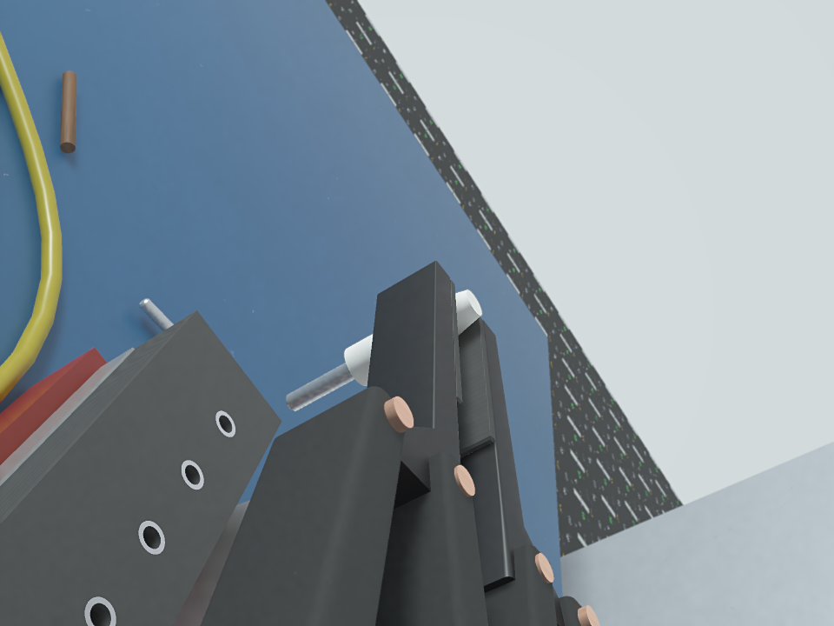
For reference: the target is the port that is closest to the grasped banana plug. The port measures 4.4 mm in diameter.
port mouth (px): x=225, y=424
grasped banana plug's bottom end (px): x=289, y=403
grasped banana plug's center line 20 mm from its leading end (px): x=364, y=362
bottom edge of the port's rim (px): x=230, y=432
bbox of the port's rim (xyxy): [218, 415, 232, 432]
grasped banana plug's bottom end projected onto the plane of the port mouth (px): x=223, y=440

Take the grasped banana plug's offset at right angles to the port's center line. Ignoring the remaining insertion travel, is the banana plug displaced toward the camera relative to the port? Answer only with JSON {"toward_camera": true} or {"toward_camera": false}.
{"toward_camera": true}
